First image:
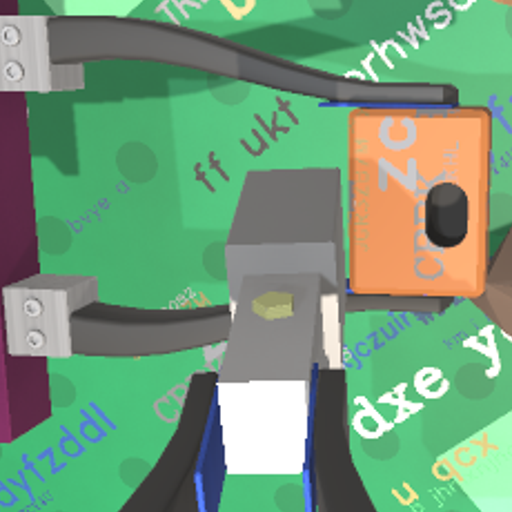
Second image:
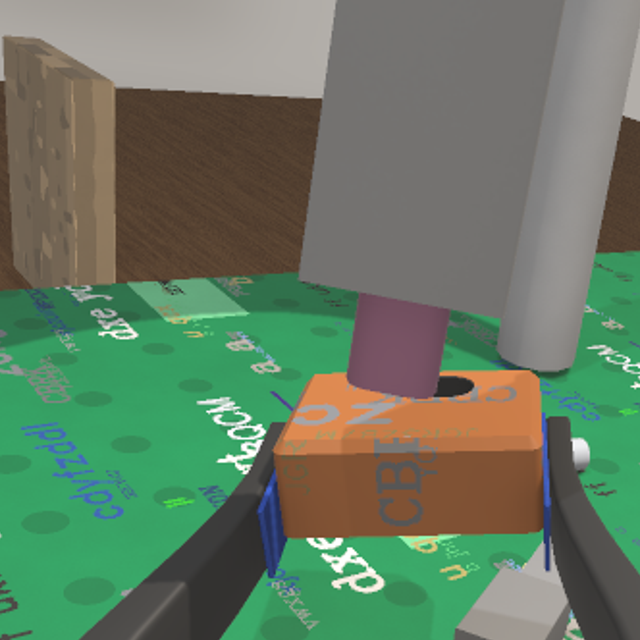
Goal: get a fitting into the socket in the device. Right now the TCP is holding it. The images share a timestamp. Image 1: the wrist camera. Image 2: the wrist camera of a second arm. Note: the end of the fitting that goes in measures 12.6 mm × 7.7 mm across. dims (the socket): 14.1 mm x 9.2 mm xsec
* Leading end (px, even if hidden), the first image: (301, 208)
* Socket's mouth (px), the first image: (446, 215)
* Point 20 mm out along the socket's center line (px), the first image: (438, 229)
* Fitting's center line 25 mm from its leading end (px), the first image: (294, 251)
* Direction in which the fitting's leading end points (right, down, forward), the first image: [0.00, -0.48, 0.87]
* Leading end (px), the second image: (391, 387)
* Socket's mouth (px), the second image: (431, 386)
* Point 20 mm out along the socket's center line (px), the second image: (425, 273)
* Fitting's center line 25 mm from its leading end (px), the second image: (420, 208)
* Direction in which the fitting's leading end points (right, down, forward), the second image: [-0.20, 0.94, 0.26]
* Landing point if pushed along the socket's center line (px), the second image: (397, 466)
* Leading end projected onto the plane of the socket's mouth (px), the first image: (312, 200)

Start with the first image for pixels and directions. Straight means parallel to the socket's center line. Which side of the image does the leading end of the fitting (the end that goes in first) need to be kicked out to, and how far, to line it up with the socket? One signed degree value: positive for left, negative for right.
-8°

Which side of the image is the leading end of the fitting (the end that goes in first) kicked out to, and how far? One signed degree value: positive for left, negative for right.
8°

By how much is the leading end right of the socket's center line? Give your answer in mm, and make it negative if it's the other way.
-30.3

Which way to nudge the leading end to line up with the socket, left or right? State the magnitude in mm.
30.3 mm right

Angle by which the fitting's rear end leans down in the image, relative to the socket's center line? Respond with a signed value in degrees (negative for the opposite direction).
12

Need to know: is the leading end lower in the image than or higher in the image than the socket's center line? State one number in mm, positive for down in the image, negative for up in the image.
-2.7

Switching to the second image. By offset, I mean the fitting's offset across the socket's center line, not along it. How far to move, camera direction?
29.8 mm away from the camera.
